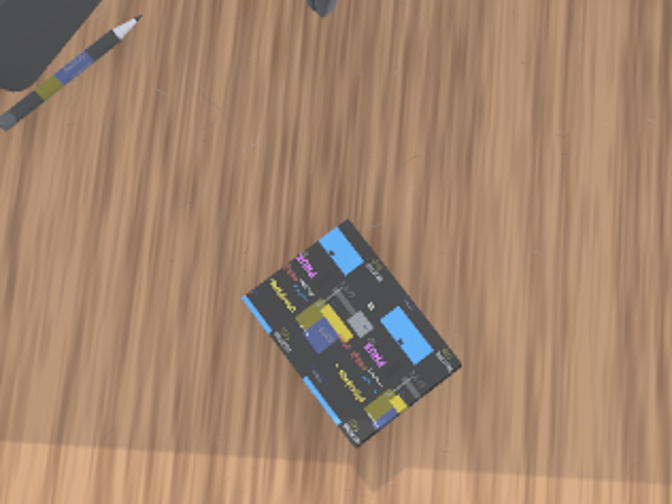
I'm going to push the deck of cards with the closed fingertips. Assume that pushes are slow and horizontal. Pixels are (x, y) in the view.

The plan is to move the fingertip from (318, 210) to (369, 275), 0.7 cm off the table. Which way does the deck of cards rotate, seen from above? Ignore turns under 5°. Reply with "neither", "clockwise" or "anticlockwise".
clockwise
